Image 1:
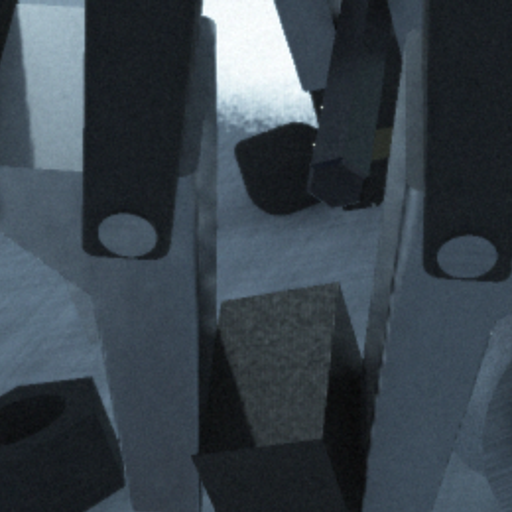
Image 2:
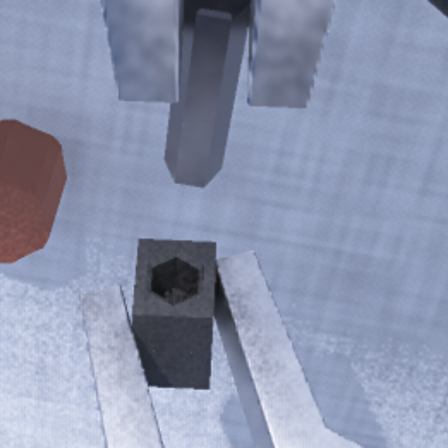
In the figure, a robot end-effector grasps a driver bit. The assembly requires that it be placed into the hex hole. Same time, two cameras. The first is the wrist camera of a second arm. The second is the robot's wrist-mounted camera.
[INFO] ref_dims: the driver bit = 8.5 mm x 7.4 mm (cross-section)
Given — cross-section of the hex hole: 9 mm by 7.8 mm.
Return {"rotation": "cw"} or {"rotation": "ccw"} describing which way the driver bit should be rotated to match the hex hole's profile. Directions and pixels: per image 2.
{"rotation": "cw"}

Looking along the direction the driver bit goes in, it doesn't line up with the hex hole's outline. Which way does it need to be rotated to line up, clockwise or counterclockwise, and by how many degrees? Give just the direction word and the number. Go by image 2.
clockwise 24

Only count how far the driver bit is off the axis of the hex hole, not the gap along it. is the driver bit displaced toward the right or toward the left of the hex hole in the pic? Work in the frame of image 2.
toward the right

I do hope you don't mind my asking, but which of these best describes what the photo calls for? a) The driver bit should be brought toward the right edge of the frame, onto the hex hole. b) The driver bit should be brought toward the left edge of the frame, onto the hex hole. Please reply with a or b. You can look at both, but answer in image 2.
b

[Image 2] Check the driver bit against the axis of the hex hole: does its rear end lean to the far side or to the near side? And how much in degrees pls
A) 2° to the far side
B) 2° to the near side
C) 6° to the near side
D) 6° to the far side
C

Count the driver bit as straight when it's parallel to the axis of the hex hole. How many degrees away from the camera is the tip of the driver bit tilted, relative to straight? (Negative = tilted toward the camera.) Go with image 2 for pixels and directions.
6°

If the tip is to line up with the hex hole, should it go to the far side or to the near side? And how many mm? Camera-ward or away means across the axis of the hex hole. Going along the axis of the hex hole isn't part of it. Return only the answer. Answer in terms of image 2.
0.2 mm to the far side

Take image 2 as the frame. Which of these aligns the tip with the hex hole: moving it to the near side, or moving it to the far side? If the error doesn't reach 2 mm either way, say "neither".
neither

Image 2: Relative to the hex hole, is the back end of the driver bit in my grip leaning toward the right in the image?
Yes

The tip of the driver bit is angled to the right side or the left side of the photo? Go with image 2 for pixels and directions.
It is angled to the left side.
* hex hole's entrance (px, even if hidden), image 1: (297, 342)
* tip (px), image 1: (336, 186)
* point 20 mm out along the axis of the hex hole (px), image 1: (311, 236)
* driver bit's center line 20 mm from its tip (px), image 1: (353, 88)
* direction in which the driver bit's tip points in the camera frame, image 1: [-0.15, 0.78, -0.61]
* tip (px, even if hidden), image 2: (192, 166)
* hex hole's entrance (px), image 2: (175, 277)
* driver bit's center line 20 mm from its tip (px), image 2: (204, 86)
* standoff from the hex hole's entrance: 29.9 mm
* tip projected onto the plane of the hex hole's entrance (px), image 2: (189, 278)
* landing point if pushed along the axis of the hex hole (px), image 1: (318, 339)

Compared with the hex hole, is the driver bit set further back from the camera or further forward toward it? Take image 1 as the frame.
Further forward
